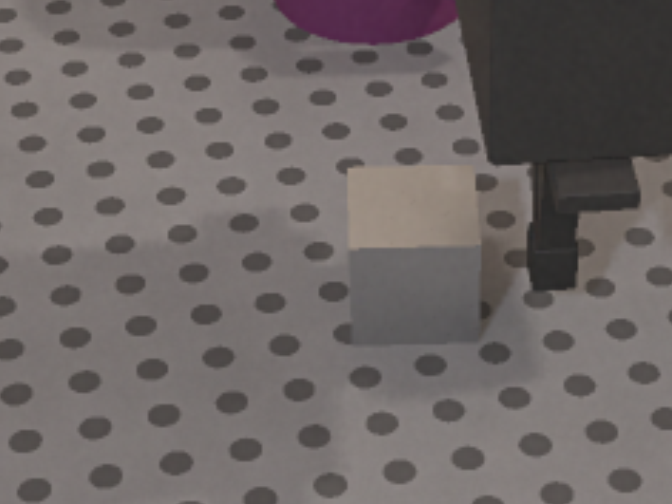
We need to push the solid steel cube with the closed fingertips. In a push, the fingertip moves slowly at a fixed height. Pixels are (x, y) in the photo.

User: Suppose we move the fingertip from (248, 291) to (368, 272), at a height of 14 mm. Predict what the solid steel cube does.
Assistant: It slides along with almost no turn.
